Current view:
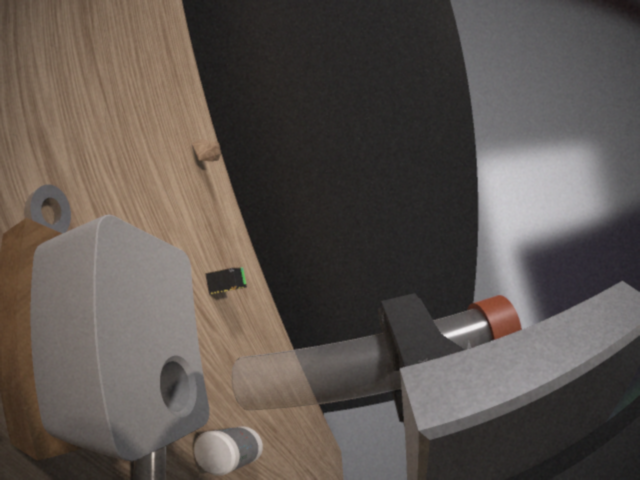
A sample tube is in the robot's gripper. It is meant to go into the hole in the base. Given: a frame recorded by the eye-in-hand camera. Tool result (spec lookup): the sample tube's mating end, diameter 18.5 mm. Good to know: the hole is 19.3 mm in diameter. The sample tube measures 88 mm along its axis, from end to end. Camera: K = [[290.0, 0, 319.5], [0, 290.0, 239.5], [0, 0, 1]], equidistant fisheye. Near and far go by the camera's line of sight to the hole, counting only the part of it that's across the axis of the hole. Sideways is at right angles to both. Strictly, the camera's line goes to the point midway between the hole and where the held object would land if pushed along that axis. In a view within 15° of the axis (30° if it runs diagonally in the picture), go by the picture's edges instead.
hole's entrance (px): (179, 386)
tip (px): (242, 383)
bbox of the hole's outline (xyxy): [163, 360, 193, 411]
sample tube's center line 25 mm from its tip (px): (316, 375)
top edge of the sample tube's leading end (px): (239, 359)
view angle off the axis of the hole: 54°
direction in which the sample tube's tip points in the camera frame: [-0.97, 0.21, 0.07]
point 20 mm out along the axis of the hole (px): (227, 384)
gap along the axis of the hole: 26 mm
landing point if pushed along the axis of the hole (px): (179, 386)

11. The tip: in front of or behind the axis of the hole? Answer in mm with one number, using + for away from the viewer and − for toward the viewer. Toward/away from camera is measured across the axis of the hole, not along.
0

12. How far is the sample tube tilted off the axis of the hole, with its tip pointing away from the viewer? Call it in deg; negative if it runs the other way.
0
